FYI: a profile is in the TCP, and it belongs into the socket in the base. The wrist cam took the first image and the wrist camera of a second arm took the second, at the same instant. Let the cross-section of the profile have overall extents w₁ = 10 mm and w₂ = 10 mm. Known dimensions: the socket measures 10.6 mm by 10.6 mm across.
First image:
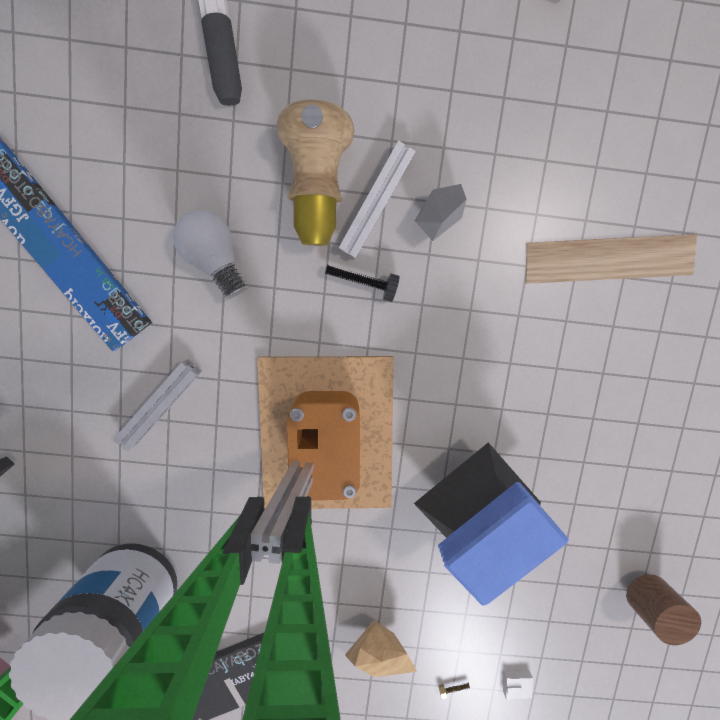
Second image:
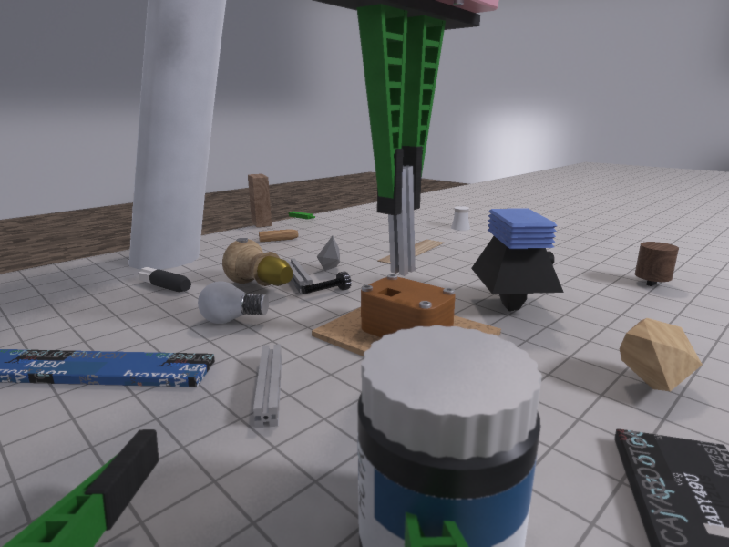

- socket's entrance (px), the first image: (307, 439)
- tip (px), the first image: (302, 471)
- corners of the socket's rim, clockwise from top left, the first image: (296, 429), (317, 429), (318, 449), (297, 449)
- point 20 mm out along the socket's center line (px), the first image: (303, 454)
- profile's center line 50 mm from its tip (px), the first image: (273, 532)
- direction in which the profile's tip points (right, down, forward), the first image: [0.08, -0.17, 0.98]
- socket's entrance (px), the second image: (389, 292)
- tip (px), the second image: (403, 271)
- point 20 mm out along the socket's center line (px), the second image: (389, 260)
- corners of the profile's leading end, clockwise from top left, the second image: (390, 272), (401, 266), (415, 270), (404, 276)
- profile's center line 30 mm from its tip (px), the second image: (401, 220)
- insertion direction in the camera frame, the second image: [0.01, 0.95, 0.33]
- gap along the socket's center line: 15.7 mm
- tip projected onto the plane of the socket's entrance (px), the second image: (402, 296)
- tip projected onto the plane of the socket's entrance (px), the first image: (306, 458)
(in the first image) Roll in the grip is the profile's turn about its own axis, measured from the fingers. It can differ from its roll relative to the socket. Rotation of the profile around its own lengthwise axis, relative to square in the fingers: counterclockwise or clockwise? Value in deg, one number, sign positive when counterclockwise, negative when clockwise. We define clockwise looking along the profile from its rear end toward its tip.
-4
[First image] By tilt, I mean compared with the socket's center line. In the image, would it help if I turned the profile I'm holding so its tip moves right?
No
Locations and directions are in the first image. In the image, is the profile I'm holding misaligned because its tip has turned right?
Yes
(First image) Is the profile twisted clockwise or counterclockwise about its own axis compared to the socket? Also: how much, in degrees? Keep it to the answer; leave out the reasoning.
clockwise, 4°
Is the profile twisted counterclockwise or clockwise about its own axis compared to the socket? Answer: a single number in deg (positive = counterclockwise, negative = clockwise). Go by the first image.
-4
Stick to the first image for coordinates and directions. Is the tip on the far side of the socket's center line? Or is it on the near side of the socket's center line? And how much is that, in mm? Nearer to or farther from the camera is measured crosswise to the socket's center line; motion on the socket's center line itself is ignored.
far side, 10.1 mm
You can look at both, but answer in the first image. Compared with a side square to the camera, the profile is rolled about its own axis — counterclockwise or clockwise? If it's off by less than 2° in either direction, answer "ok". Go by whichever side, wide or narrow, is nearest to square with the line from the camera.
counterclockwise
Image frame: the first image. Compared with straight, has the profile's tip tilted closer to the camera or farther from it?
Closer to the camera.
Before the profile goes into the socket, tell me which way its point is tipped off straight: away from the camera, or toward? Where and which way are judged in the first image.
Toward
